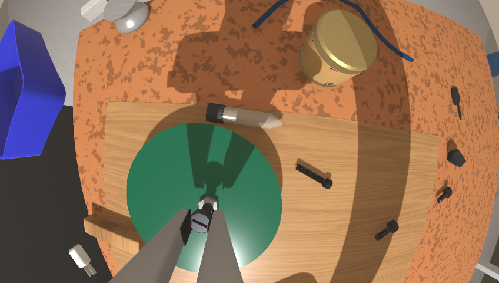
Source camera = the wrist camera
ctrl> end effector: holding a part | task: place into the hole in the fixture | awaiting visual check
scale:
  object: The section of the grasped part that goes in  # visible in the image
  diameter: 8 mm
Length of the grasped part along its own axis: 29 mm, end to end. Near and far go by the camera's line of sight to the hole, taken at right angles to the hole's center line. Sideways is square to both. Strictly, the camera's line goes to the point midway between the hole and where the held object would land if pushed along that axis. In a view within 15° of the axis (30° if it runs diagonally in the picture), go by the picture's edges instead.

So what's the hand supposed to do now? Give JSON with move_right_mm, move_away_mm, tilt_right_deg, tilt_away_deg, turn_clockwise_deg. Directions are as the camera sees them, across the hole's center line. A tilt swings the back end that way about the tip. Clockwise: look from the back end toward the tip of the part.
{"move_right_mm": -0.1, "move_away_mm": 0.0, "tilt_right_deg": 0, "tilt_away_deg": 0, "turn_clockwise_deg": 0}
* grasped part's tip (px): (207, 207)
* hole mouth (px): (207, 207)
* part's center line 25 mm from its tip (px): (201, 220)
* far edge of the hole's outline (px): (205, 212)
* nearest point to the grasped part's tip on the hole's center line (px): (207, 207)
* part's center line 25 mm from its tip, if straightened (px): (201, 220)
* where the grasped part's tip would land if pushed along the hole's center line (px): (207, 207)
